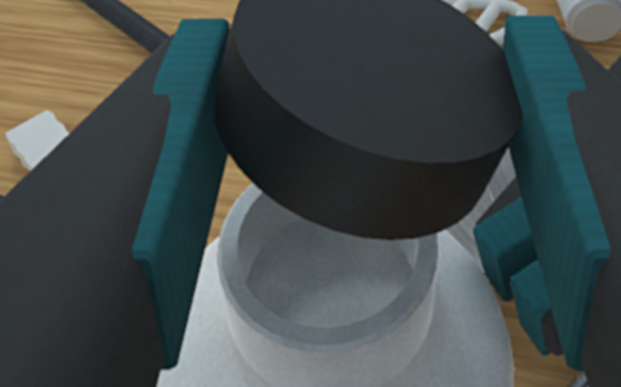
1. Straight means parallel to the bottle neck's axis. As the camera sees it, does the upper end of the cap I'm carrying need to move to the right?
No
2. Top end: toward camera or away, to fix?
toward
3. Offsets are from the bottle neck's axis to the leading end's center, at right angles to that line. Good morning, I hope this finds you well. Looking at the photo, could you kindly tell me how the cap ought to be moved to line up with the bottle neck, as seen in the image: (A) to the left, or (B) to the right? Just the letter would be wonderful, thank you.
A
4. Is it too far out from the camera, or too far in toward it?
Too far out from the camera, 5 mm.
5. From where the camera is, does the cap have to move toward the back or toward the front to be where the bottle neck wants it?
front
